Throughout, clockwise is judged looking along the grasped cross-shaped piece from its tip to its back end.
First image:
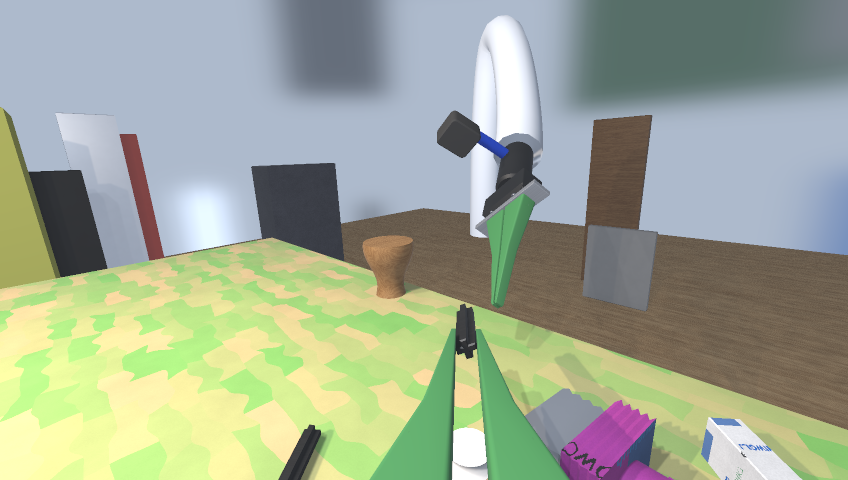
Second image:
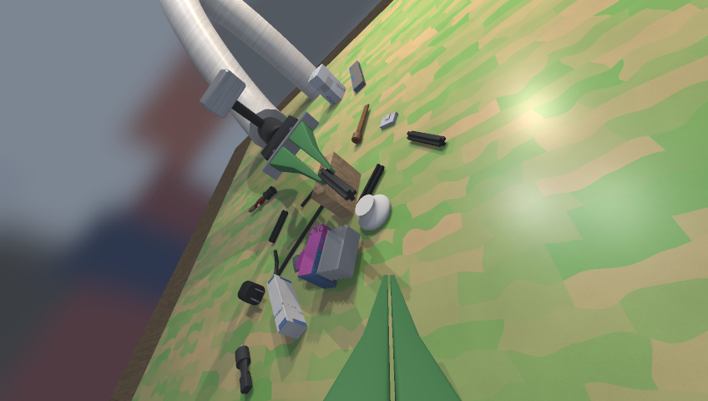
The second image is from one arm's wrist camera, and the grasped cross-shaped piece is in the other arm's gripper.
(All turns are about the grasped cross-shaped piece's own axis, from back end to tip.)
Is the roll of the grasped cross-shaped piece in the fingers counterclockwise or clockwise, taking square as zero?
clockwise

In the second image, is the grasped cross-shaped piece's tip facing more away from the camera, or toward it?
toward
